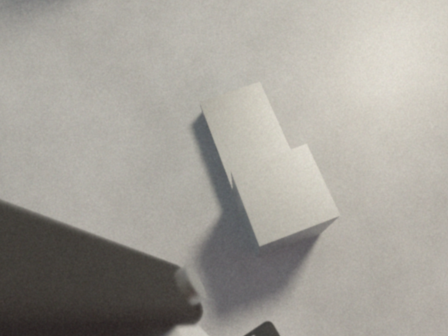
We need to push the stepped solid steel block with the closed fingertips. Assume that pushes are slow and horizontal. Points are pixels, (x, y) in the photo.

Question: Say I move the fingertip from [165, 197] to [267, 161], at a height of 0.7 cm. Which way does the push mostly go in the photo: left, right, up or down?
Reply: right

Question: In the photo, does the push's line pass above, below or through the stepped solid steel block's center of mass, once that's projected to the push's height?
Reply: Above it

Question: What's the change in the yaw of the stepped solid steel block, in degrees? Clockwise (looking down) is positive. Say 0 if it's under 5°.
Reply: 28
